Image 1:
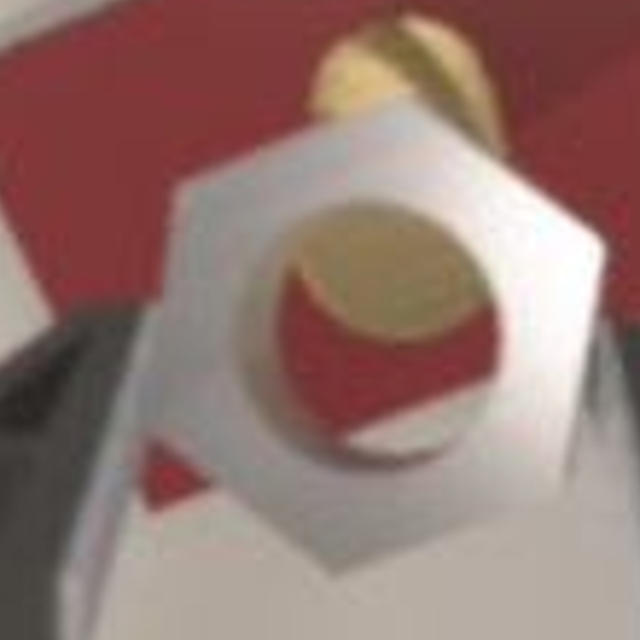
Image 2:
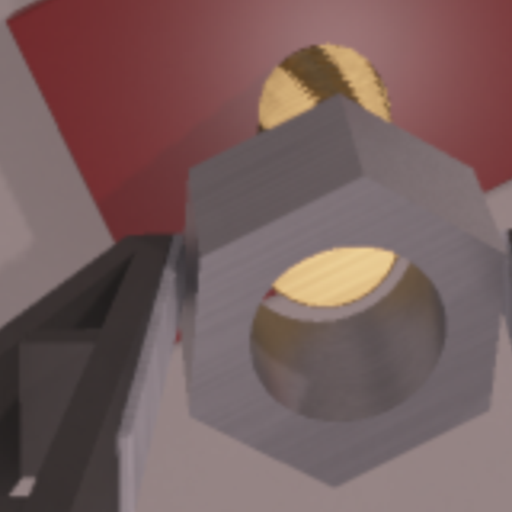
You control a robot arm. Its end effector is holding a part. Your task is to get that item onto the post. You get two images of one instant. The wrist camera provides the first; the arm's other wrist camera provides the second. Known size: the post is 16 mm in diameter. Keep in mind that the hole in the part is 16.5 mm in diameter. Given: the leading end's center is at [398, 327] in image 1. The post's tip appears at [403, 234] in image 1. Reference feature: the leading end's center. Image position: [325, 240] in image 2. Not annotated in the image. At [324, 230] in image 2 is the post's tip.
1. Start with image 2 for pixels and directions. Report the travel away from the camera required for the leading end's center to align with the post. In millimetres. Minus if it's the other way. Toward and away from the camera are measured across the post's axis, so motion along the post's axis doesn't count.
3
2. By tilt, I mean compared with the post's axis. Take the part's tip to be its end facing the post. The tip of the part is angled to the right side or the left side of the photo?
It is angled to the left side.
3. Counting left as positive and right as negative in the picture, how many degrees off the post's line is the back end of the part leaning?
-8°
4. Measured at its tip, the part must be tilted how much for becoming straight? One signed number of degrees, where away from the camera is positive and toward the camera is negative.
+14°
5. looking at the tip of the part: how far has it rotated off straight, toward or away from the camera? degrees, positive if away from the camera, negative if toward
-14°
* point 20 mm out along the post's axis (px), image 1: [402, 317]
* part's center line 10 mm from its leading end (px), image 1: [376, 335]
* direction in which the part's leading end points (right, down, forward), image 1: [0.15, -0.11, 0.98]
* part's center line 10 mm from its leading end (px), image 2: [342, 309]
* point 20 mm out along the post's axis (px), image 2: [323, 312]
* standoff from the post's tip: 12 mm
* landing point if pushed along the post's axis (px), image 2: [325, 197]
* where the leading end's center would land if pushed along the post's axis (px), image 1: [398, 278]
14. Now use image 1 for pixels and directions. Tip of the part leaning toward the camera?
No
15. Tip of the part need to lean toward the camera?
Yes
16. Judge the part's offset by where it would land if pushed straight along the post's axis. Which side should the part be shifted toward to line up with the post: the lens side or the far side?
the lens side
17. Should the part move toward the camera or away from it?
toward
